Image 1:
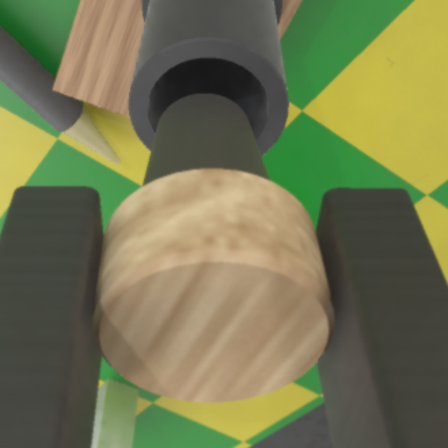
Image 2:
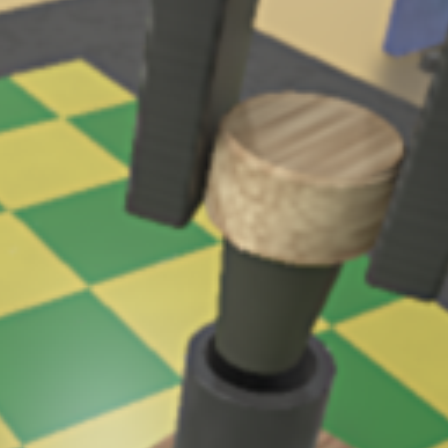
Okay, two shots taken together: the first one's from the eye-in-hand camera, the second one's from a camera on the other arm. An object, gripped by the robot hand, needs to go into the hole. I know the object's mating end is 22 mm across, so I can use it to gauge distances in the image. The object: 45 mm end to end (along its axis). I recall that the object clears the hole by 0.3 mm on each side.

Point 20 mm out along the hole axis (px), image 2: [277, 273]

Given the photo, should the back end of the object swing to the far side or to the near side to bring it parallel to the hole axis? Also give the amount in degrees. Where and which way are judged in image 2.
0°
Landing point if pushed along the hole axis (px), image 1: [204, 120]

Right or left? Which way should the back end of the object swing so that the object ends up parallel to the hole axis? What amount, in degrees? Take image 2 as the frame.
3° left

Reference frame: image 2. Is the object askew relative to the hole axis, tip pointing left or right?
Left
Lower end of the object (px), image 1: [203, 133]
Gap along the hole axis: 4.4 mm
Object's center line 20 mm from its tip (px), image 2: [280, 259]

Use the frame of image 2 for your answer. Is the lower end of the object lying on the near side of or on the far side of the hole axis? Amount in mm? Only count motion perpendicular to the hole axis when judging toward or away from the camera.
1.7 mm to the near side
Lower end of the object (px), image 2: [257, 344]
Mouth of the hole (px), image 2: [260, 357]
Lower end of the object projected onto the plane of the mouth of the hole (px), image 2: [254, 361]
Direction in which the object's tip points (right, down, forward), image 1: [0.01, -0.63, 0.78]
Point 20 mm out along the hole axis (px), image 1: [205, 180]
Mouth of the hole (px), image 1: [207, 111]
